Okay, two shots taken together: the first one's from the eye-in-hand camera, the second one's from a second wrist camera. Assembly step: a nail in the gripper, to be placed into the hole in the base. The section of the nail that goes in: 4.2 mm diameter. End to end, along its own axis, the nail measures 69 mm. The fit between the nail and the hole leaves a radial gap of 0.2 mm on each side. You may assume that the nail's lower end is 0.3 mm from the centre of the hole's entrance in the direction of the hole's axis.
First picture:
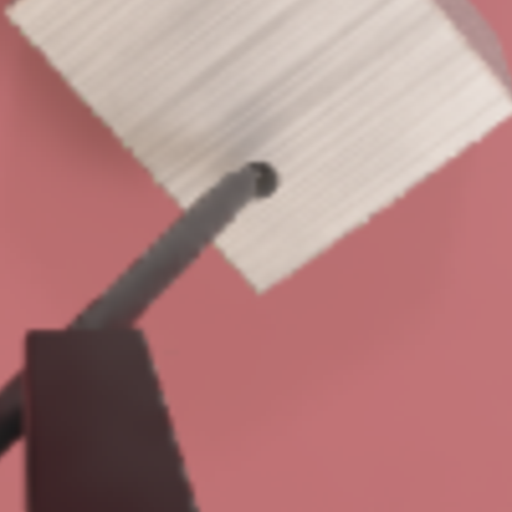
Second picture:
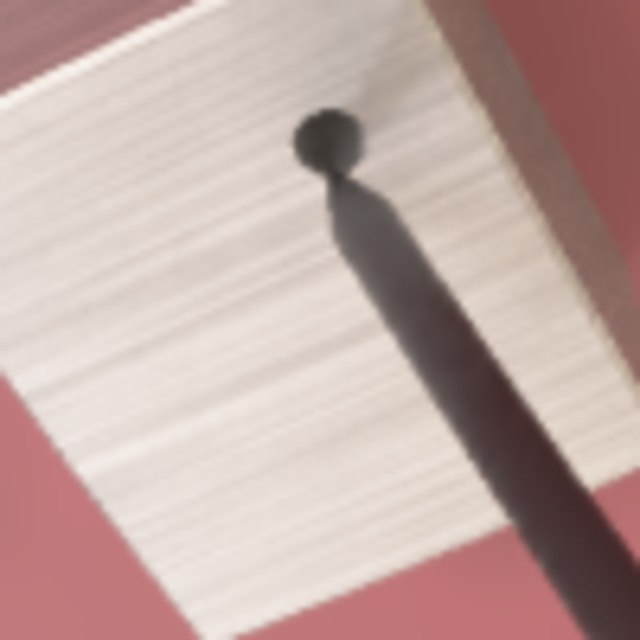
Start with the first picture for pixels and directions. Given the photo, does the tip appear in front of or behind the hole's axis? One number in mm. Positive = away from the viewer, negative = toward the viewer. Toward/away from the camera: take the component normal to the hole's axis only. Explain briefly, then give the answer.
The first picture: tip at (256, 168), hole at (258, 180)
The second picture: tip at (328, 168), hole at (330, 143)
Let g be the gap along the axis, d the offset away from the first picture's camera, and s the offset to the right in the first picture
s ≈ -0.3 mm
In the first picture it looks -1.4 mm out along the axis: 0.41 g + 0.91 d = -1.4
In the second picture it looks 1.6 mm out along the axis: 0.47 g - 0.85 d - 0.23 s = 1.6
Solving: g = 0.3 mm, d = -1.7 mm
So: -1.7

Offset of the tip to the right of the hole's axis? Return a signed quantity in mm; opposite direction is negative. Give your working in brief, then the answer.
Tip at (256, 168), hole at (258, 180)
Gap along the axis ≈ 0.3 mm
Pushed straight in, it lands at (256, 167)
Its miss has a component of 2.3 px to the left
Scale that way ≈ 9.07 px/mm
Offset = 2.3 / 9.07 = 0.3 mm
So: -0.3

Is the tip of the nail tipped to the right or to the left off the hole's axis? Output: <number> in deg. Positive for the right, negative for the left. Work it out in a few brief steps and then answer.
Tip at (256, 168)
50 mm back along its center line: (44, 380)
If it were straight, that would be at (238, 408)
The difference has a component of 197.9 px to the left
At about 11.93 px/mm, that's 197.9 / 11.93 = 16.6 mm
Its rear end leans asin(16.6 / 50) = 19° that way, so its tip points to the right
So: 19

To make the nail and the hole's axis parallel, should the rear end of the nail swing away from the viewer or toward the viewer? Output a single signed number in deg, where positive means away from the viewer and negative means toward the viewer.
0

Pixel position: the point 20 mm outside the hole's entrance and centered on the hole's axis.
(252, 262)

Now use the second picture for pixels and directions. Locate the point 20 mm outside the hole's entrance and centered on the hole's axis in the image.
(334, 320)

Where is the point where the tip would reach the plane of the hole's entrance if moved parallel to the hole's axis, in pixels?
(328, 166)

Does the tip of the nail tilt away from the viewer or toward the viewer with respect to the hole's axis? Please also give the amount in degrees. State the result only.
5° toward

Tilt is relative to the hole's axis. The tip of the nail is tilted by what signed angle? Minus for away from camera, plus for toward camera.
+5°
